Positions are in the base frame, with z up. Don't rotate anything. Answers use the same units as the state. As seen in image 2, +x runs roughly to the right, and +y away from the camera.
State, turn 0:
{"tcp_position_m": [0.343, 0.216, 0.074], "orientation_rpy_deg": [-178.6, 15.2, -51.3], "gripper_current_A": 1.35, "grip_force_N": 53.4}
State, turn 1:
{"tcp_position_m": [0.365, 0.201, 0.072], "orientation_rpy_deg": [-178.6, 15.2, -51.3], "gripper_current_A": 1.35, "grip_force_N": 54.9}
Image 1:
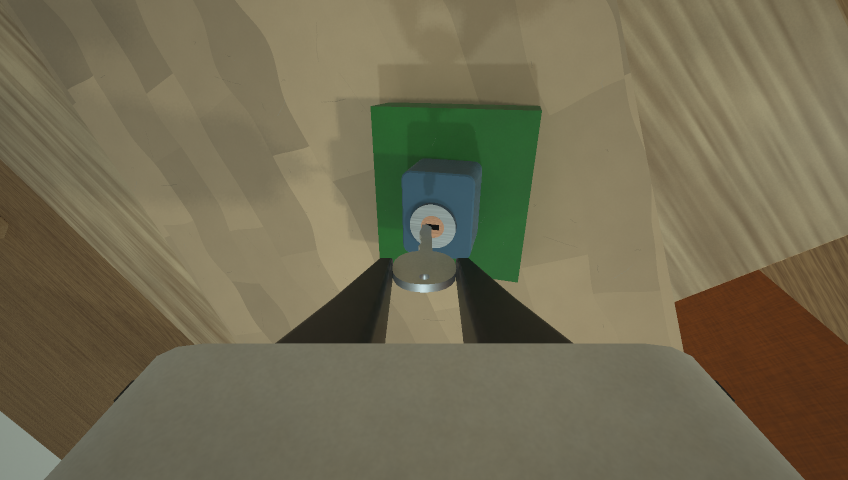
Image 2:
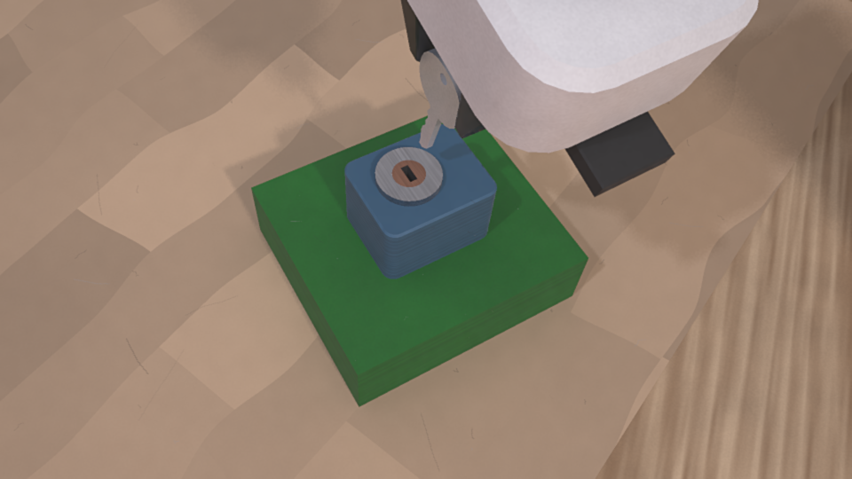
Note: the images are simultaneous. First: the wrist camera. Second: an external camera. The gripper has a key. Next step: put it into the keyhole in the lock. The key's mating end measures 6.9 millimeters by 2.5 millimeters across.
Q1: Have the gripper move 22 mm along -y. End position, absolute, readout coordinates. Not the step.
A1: [0.365, 0.179, 0.072]

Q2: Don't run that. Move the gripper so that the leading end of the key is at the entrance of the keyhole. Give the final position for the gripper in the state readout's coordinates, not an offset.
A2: [0.361, 0.197, 0.058]

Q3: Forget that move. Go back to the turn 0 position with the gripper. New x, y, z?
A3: [0.343, 0.216, 0.074]
